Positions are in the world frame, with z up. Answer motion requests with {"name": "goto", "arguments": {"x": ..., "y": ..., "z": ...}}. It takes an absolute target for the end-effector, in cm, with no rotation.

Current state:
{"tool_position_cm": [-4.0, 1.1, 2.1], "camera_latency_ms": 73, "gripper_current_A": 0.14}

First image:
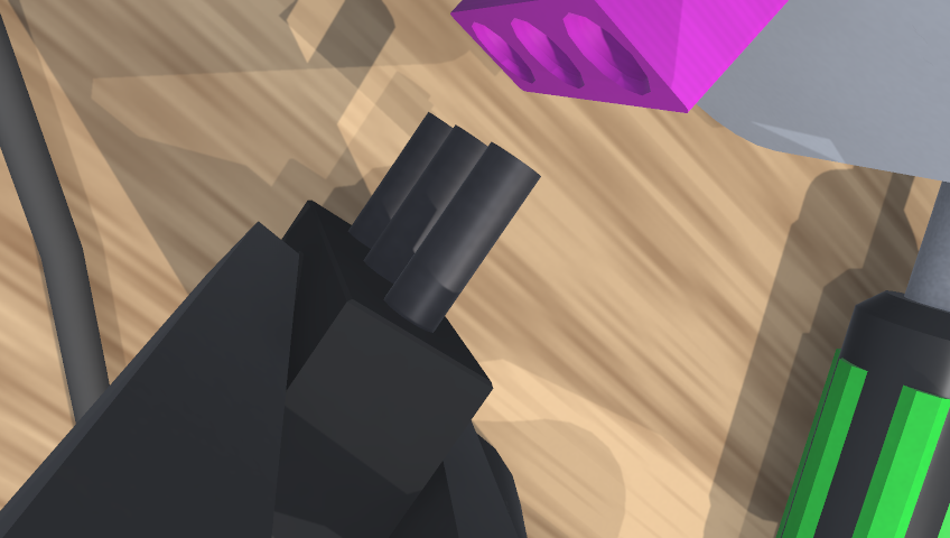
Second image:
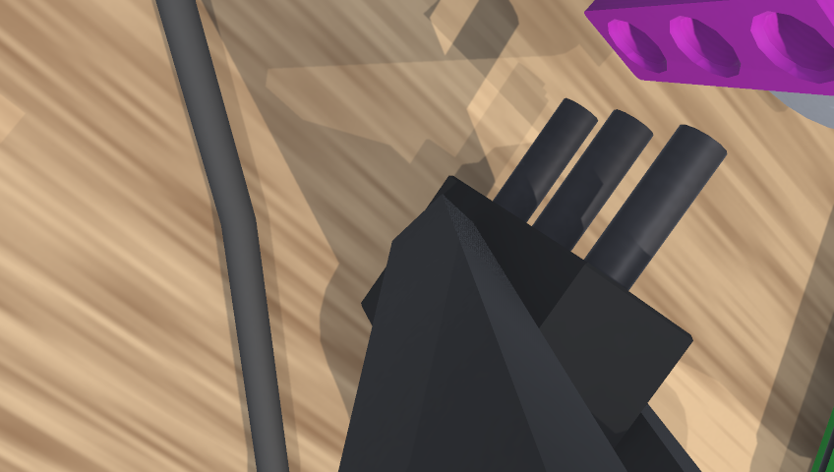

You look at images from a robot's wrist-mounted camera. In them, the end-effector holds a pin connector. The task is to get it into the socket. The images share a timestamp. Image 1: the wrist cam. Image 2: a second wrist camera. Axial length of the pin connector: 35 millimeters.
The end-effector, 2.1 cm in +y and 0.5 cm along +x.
{"name": "goto", "arguments": {"x": -3.5, "y": 3.2, "z": 2.1}}
